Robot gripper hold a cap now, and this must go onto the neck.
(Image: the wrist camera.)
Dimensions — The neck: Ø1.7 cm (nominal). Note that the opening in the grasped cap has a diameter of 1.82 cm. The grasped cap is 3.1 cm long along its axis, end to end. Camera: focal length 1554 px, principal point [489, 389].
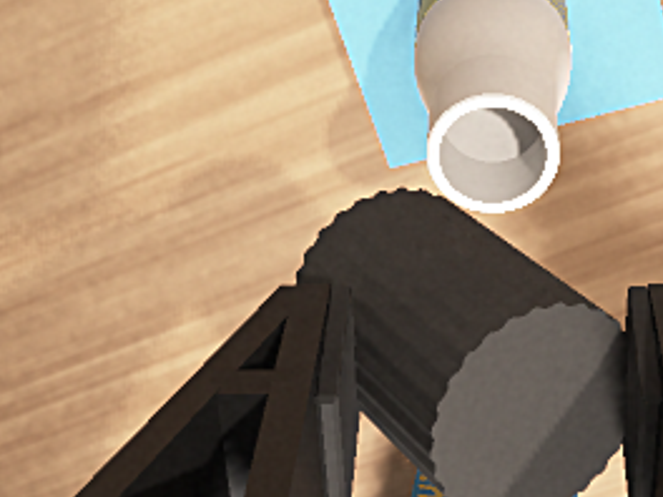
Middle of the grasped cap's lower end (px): [389, 288]
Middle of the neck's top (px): [492, 156]
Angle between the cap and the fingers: 31 degrees
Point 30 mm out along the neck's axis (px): [493, 283]
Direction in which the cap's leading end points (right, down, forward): [-0.50, -0.44, 0.75]
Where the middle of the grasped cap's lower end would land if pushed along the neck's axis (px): [404, 132]
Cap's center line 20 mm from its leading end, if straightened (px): [378, 400]

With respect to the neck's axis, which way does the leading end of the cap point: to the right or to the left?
Left

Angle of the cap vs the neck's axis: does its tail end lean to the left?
No

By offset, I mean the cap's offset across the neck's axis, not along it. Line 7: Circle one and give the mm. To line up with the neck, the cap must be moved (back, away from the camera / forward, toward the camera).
Back, away from the camera, 2.8 mm

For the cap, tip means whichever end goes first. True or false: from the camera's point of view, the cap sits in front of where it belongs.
True

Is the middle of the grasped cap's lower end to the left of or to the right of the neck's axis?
Left

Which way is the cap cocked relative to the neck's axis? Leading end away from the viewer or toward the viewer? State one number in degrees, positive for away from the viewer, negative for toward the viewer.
+8

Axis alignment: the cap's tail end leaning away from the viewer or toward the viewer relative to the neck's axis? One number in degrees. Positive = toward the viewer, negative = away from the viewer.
+8
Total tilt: 31 degrees
